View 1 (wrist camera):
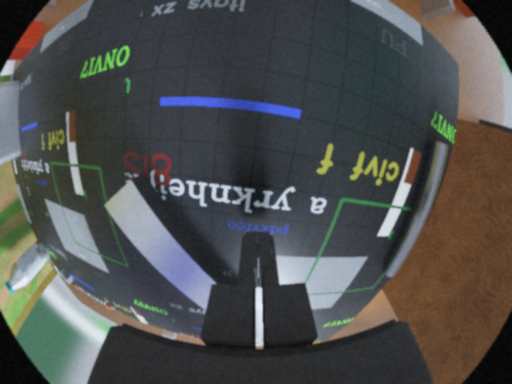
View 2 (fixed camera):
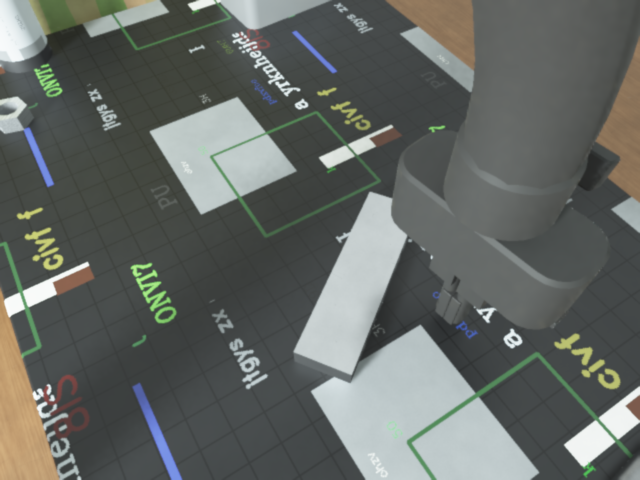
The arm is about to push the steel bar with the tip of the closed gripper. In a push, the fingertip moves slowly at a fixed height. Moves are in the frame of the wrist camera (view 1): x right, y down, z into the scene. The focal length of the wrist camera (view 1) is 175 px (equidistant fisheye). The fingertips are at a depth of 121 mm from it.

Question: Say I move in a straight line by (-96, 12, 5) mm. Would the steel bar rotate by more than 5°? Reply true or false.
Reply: true
